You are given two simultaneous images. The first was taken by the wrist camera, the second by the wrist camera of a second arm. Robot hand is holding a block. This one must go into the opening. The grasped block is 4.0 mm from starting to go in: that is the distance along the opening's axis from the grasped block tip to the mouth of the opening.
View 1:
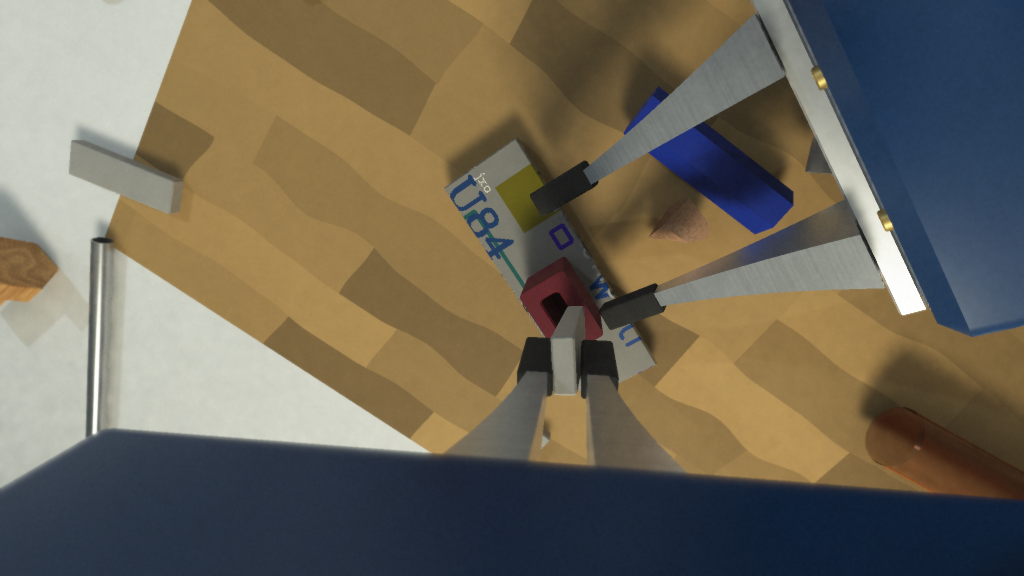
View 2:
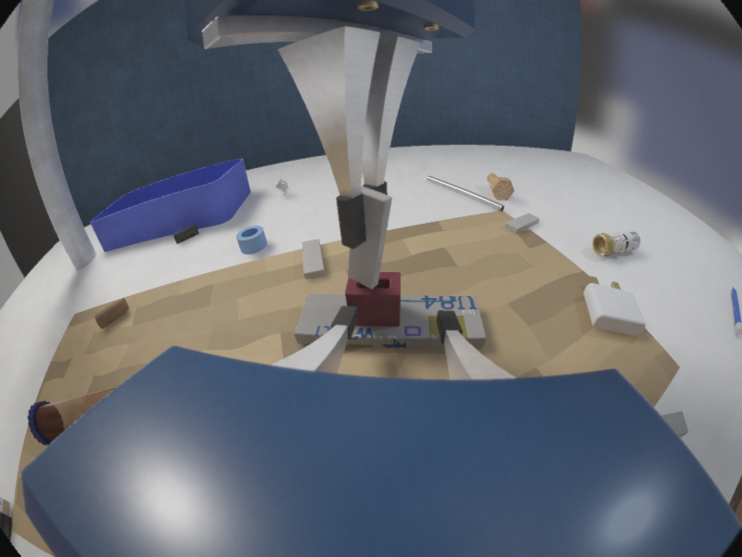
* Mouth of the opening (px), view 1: (561, 315)
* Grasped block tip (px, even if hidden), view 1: (576, 327)
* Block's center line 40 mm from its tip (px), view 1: (565, 360)
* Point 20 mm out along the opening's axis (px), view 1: (559, 337)
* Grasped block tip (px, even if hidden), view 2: (362, 280)
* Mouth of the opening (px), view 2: (373, 282)
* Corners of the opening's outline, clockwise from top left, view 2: (358, 278), (390, 278), (389, 287), (356, 287)
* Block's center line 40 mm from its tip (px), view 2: (371, 205)
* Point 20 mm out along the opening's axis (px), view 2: (371, 248)
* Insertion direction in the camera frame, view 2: [0.05, 0.78, 0.62]
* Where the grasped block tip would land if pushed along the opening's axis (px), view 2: (363, 286)
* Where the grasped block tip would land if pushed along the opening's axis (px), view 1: (576, 323)

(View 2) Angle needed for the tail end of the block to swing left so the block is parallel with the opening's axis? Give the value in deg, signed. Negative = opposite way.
9.3

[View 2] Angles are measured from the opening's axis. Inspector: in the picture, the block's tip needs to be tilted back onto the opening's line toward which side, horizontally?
Right

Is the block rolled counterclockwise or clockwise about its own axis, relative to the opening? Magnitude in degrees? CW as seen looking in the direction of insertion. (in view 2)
Clockwise, 28.6°

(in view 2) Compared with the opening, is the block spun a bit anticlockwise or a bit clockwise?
clockwise

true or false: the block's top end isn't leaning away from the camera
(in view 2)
true

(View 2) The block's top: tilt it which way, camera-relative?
Away from the camera.

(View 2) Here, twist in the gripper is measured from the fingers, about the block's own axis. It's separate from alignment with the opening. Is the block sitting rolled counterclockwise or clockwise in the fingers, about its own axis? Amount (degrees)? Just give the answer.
Counterclockwise, 4.7°

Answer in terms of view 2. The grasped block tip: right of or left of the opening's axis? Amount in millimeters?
Left, 5 mm

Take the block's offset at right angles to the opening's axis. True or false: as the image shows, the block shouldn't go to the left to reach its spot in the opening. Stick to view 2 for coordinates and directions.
True

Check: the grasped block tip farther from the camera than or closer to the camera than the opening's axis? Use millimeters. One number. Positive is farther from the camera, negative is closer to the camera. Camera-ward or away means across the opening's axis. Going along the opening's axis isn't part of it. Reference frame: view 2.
-2

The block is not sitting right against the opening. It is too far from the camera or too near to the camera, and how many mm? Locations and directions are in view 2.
Too near to the camera, by 2 mm.
